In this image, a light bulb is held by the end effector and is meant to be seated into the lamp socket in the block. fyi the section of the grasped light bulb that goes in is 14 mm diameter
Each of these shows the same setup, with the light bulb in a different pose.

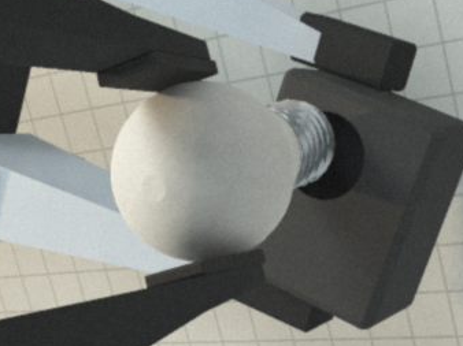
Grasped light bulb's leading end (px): [297, 141]
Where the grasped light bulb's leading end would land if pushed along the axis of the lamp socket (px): [313, 140]

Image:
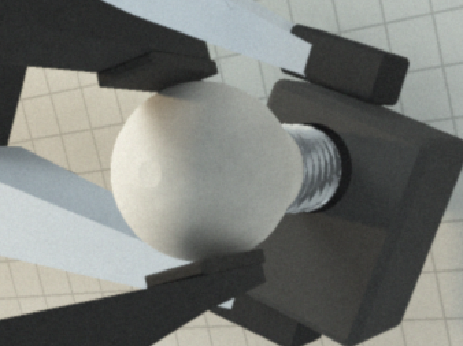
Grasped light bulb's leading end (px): [304, 168]
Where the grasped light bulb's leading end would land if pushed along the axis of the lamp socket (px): [310, 168]

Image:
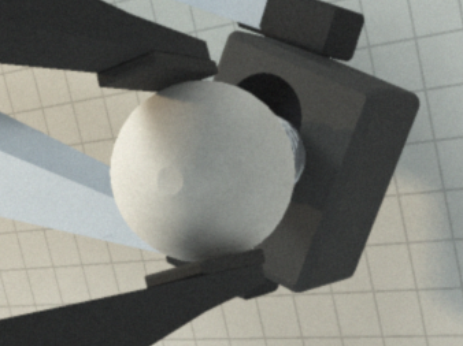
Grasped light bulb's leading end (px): [265, 155]
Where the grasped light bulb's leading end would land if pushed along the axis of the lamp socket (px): [274, 155]

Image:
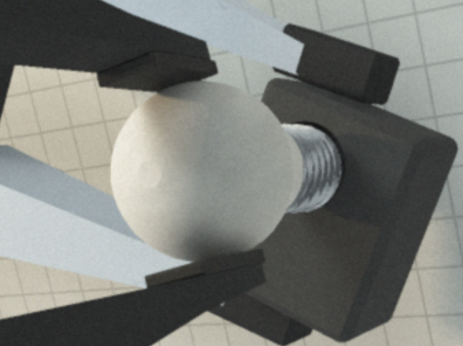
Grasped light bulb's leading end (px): [304, 168]
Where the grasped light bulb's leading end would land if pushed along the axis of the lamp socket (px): [313, 167]

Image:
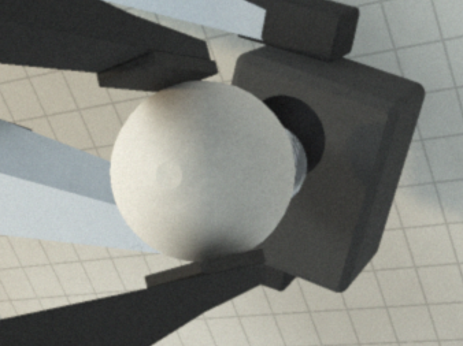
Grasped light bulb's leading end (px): [267, 165]
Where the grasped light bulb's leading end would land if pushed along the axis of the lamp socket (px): [289, 150]
